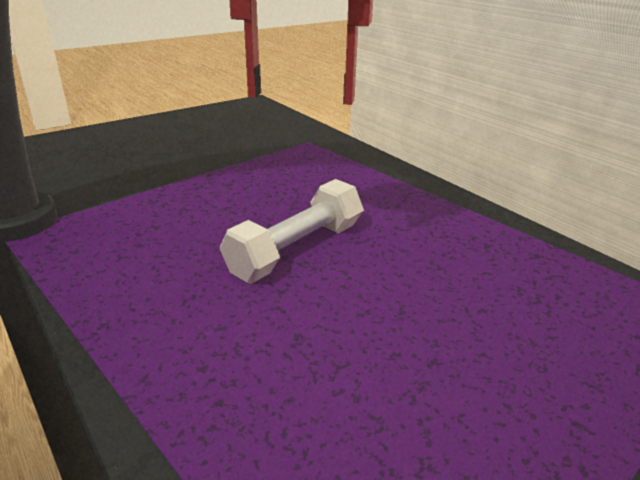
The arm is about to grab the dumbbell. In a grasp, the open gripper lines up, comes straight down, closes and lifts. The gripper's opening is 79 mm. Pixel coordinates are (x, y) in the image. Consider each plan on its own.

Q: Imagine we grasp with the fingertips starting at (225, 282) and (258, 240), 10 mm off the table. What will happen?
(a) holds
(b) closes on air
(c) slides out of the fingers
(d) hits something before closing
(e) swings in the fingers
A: e

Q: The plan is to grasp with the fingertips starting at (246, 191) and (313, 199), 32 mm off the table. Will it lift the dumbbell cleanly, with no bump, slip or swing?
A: No

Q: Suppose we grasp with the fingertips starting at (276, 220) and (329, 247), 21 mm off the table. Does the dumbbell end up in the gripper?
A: Yes.

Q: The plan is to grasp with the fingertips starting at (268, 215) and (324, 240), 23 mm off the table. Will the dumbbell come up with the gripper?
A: Yes.
